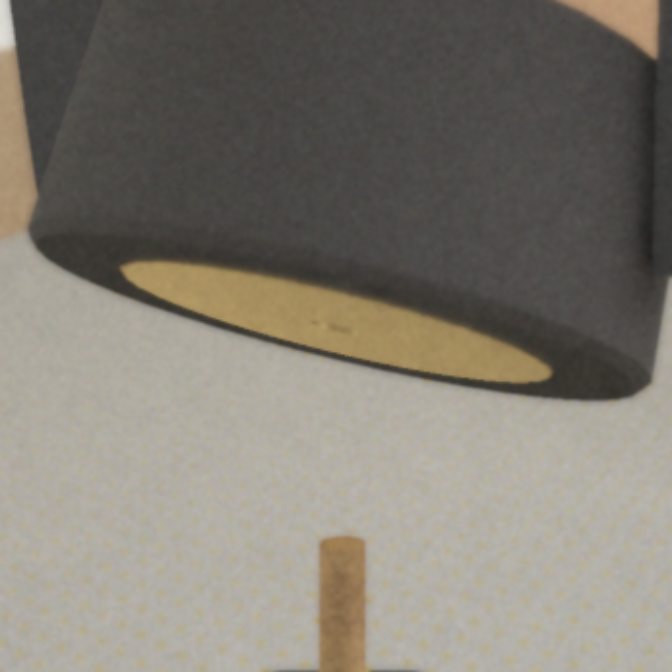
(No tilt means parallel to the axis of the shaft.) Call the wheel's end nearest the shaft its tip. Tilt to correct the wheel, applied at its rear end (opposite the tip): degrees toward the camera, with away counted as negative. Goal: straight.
16°

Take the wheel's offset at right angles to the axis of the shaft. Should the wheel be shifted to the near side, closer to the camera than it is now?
Yes

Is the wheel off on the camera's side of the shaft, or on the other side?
the other side

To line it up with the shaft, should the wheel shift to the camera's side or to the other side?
the camera's side

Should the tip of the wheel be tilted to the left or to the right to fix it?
The tip should be tilted to the right.
